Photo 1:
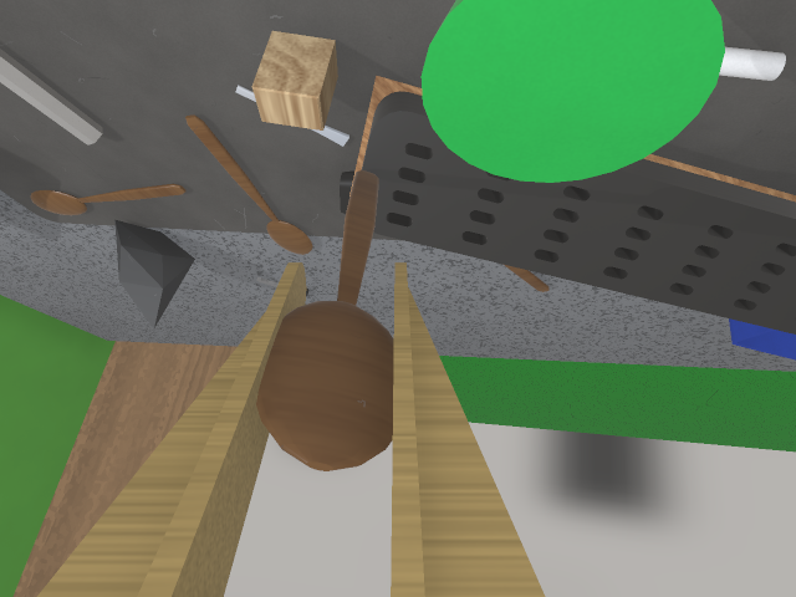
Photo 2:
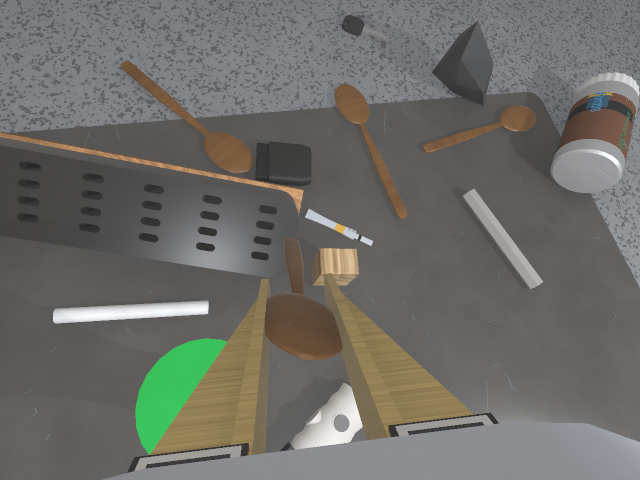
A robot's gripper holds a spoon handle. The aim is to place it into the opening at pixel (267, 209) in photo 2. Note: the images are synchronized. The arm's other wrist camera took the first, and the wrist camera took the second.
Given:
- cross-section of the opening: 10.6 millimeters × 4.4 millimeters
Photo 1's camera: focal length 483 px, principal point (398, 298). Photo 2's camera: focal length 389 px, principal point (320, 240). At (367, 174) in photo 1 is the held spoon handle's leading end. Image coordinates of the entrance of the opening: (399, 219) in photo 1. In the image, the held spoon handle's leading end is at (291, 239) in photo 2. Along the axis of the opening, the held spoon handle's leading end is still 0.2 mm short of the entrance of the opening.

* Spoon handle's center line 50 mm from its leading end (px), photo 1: (358, 231)
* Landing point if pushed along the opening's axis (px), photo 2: (291, 239)
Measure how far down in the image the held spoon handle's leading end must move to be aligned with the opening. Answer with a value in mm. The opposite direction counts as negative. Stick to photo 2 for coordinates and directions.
-17.3
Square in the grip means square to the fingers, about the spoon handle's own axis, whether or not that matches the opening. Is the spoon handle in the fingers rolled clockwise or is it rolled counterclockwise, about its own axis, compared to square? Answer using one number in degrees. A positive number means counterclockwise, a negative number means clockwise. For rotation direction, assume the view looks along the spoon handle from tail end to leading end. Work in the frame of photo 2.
-19
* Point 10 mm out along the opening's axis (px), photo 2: (267, 212)
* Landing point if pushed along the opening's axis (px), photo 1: (367, 173)
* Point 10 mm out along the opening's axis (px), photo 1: (399, 230)
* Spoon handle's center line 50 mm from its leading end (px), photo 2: (294, 264)
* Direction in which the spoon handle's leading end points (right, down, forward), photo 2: [-0.10, -0.23, 0.97]
